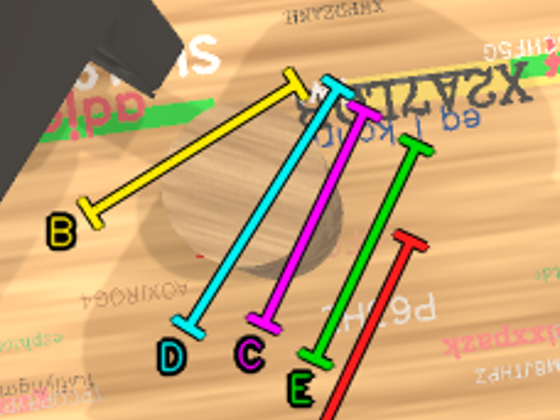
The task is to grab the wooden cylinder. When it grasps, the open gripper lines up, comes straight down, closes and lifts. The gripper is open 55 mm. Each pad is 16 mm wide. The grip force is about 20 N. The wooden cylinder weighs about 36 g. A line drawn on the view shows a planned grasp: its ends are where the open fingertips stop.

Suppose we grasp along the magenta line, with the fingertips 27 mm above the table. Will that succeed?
Yes
